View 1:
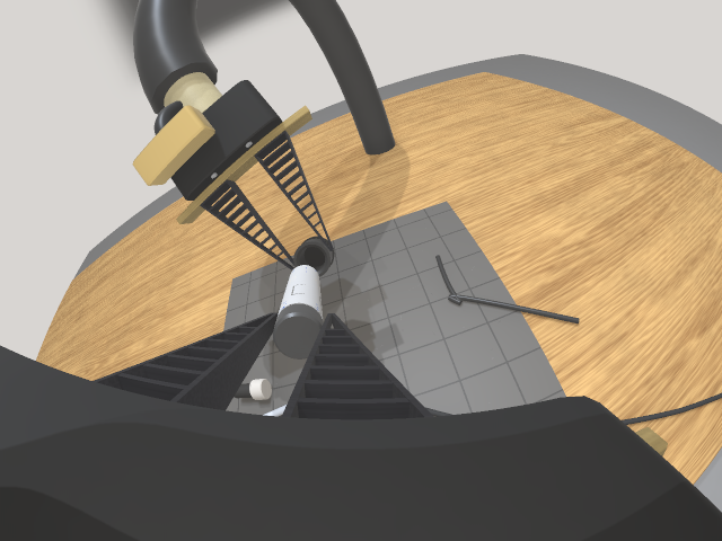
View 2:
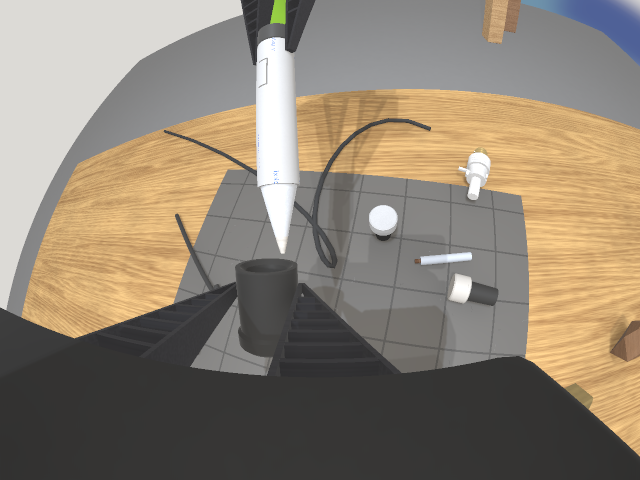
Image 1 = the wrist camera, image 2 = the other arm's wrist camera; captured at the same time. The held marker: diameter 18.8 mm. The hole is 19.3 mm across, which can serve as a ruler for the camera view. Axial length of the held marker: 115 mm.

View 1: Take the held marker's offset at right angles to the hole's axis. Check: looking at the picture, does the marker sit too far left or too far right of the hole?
Too far left
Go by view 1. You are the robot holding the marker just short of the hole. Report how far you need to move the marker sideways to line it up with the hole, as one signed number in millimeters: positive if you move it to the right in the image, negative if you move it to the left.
+4 mm
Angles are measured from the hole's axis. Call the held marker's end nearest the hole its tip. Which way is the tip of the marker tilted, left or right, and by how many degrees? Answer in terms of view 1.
Left, 6 degrees
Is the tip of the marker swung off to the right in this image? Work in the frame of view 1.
No.
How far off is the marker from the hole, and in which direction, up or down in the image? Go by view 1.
6 mm down
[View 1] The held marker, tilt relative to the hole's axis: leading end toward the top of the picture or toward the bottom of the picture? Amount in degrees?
up, 2°
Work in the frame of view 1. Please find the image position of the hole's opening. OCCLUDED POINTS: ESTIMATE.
(311, 260)
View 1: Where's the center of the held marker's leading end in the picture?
(305, 269)
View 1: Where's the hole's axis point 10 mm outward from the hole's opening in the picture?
(310, 262)
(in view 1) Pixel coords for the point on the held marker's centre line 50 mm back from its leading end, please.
(303, 288)
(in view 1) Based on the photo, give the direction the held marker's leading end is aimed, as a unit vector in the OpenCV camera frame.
[-0.15, -0.21, 0.97]
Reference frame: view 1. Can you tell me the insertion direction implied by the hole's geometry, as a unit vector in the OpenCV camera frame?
[-0.05, -0.17, 0.98]
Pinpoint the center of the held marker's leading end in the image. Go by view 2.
(282, 253)
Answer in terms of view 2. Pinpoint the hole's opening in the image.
(266, 265)
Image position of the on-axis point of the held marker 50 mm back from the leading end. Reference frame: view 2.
(277, 141)
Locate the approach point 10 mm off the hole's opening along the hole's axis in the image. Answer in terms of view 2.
(265, 242)
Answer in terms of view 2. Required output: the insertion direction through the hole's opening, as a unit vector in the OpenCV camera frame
[0.00, 0.99, 0.15]
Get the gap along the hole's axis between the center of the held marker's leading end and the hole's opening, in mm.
5 mm
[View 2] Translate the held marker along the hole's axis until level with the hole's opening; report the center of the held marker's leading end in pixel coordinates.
(283, 264)
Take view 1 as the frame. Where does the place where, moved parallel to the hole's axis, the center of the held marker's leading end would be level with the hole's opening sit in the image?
(306, 268)
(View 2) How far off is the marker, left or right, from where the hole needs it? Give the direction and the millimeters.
7 mm right
